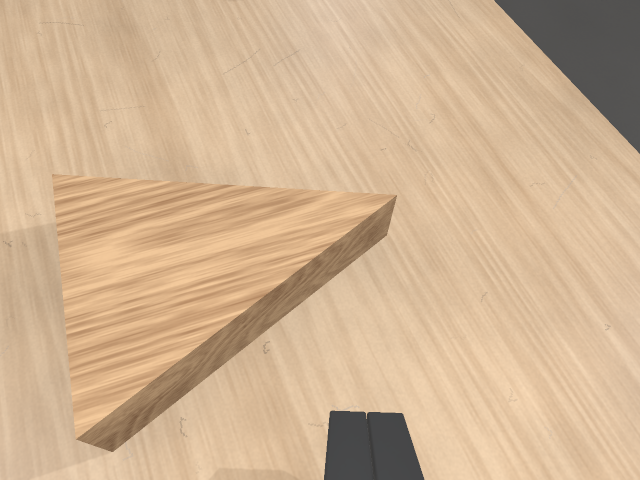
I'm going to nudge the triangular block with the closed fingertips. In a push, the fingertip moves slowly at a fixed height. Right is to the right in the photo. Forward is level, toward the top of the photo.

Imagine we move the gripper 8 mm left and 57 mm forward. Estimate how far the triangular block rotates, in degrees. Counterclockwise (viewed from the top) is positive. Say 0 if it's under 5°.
23

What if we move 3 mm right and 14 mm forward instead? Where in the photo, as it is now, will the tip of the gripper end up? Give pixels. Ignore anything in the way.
(372, 385)
